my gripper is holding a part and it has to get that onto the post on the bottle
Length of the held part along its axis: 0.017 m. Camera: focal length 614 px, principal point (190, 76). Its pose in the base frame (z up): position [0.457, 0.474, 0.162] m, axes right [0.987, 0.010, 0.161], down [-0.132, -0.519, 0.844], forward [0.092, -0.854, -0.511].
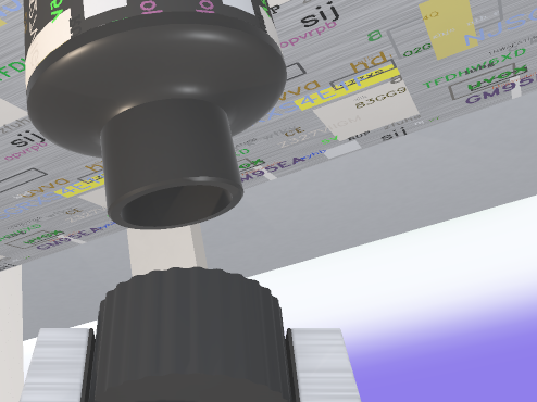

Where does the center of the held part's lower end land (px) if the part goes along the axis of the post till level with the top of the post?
(172, 202)
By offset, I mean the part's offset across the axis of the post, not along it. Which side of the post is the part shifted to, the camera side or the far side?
The camera side, 3 mm.
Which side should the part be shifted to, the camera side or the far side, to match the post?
The far side, 3 mm.
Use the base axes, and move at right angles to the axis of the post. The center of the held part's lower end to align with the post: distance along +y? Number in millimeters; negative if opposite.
-3
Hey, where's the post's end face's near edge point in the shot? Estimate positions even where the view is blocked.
(173, 183)
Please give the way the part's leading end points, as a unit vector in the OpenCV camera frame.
[0.00, -0.67, 0.75]
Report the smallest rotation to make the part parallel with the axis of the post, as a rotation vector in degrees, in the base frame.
[17, 9, 0]
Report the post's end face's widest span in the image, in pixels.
133 px
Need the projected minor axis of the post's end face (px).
44 px
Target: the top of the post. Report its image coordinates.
(176, 207)
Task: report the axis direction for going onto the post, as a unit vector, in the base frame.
[0.00, 0.00, -1.00]
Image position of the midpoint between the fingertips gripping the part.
(190, 346)
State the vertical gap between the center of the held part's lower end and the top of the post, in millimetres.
22 mm
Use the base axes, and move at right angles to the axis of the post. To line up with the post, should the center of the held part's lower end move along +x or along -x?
+x
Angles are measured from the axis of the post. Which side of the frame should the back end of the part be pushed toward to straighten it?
Right
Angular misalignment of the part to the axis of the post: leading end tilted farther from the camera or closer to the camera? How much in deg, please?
Farther, 18 deg
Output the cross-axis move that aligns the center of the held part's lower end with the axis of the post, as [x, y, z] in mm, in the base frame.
[0.9, -3.3, 0.0]
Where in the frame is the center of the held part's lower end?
(190, 315)
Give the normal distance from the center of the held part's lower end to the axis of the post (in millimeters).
3 mm
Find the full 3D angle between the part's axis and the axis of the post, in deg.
19 deg
